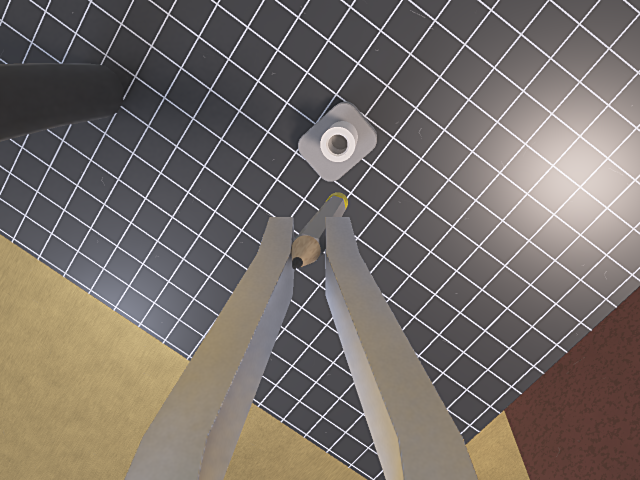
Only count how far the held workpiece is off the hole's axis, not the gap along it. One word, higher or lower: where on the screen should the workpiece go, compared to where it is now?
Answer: higher
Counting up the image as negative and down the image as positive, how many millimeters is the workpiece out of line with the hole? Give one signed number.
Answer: +20.1 mm
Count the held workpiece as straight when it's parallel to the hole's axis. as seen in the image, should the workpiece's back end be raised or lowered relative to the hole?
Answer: it should be lowered.
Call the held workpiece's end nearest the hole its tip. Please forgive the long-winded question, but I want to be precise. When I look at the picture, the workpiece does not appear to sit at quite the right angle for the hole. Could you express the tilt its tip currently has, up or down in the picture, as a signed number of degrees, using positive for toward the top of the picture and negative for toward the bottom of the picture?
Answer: -6°
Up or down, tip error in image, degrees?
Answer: Down 6°
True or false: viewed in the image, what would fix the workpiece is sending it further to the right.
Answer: False
